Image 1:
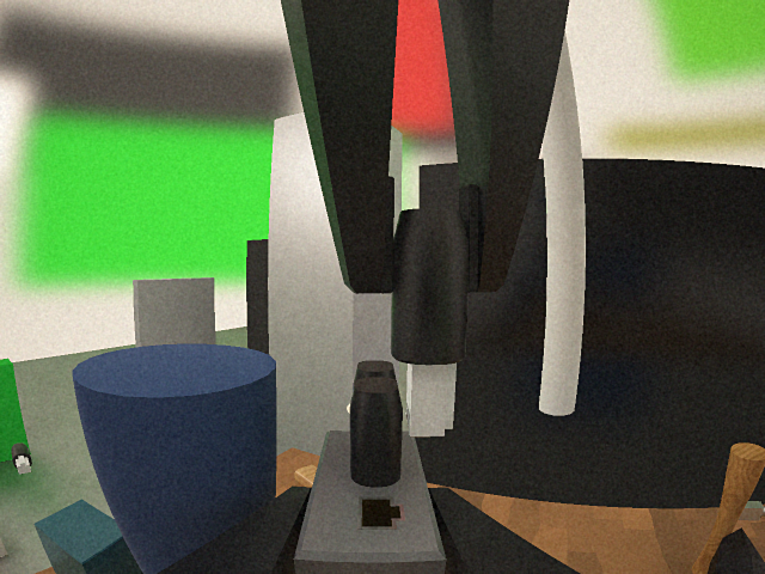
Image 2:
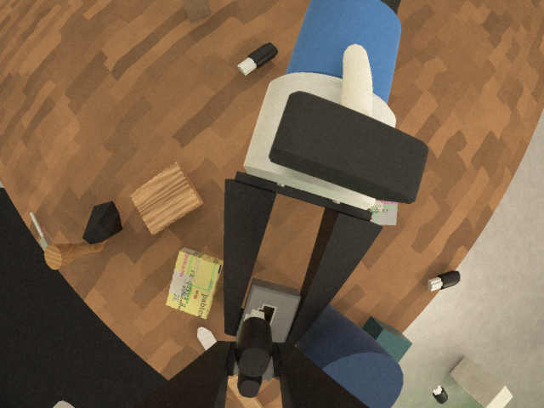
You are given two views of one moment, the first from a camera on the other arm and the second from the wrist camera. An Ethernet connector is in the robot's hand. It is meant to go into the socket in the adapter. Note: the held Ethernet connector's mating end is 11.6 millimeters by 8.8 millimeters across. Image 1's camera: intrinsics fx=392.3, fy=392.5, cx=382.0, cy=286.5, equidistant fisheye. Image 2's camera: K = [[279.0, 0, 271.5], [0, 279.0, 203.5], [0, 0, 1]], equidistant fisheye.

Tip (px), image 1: [423, 425]
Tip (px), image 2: [254, 319]
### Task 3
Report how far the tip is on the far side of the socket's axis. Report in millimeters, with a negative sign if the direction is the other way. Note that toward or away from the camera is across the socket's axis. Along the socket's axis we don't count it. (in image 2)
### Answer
-9
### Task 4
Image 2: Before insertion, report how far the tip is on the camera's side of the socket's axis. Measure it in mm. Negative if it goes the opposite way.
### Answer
9
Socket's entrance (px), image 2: [266, 315]
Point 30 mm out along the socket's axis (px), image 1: [377, 399]
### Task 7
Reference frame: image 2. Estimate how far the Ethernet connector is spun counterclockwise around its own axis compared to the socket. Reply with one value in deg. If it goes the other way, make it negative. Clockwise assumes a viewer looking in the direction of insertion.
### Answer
-1.3
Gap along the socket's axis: 27 mm
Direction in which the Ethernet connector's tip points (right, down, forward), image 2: [-0.05, -0.02, 1.00]
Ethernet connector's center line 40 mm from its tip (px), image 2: [254, 360]
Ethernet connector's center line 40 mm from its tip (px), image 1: [429, 225]
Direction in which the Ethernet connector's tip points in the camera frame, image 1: [-0.01, 1.00, 0.05]
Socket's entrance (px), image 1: [376, 512]
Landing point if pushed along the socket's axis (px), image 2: [255, 302]
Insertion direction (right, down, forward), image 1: [-0.01, 1.00, 0.05]
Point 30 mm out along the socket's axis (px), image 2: [268, 337]
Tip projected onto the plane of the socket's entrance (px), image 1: [418, 527]
